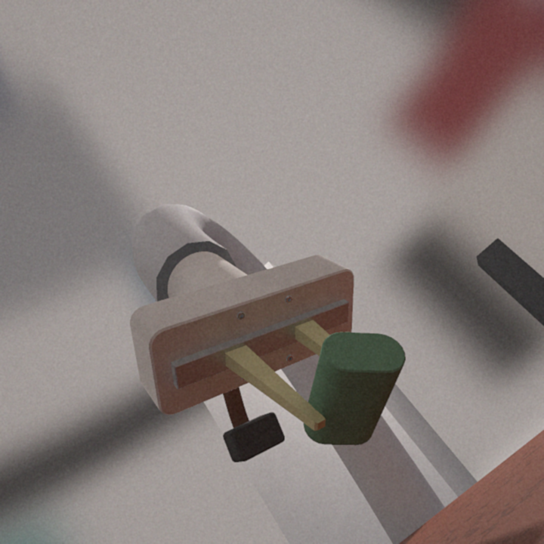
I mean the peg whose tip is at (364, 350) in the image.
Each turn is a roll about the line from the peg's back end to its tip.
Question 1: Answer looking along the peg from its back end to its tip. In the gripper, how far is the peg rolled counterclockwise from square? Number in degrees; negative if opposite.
31
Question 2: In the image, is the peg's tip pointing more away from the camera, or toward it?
Toward
